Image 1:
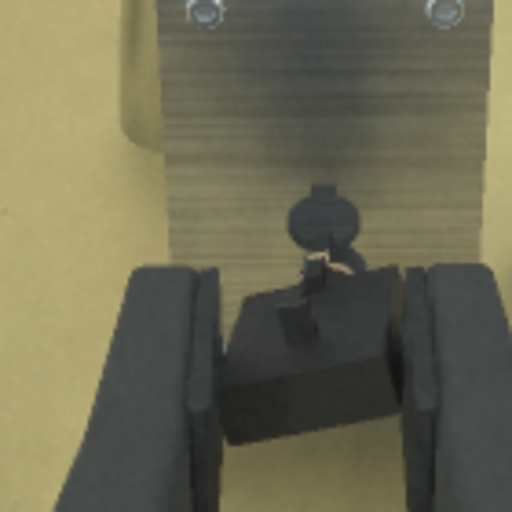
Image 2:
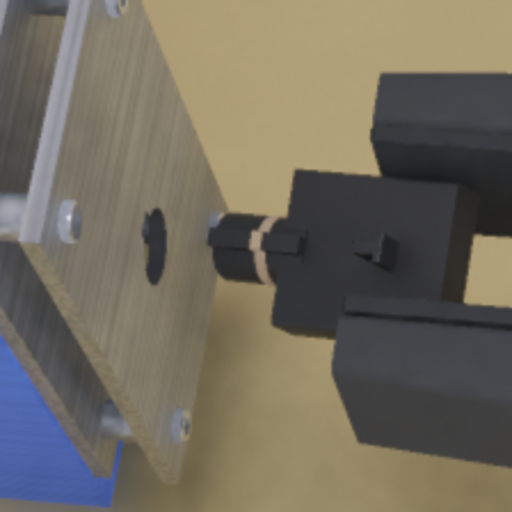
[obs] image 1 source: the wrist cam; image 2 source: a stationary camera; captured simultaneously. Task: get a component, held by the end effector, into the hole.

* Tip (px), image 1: (335,272)
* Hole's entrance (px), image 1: (323,223)
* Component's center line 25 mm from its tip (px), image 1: (309,381)
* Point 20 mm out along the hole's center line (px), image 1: (325,332)
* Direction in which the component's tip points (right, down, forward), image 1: [0.10, -0.27, 0.96]
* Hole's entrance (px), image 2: (155,246)
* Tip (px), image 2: (228,246)
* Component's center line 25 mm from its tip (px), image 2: (424,265)
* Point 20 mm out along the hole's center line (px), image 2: (325,260)
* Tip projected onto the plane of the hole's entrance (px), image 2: (159,240)
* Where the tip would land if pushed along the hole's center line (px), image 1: (334,230)
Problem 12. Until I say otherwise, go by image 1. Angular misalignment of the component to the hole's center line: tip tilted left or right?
Right
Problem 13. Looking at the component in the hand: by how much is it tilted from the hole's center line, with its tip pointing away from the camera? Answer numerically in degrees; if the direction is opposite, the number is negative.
+12
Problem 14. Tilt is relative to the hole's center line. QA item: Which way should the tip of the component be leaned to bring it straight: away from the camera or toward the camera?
The tip should be leaned 12° toward the camera.
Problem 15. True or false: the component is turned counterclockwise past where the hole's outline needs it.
True
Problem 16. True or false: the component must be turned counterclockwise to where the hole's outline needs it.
False
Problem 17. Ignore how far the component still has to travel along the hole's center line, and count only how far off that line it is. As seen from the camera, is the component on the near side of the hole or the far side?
far
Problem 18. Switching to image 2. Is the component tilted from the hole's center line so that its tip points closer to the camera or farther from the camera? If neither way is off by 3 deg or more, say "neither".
Farther
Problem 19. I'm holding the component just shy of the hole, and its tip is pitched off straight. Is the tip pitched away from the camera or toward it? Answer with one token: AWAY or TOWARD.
AWAY
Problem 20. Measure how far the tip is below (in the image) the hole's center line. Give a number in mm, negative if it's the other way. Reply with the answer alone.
-0.7
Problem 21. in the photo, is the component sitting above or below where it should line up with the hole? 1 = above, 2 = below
1
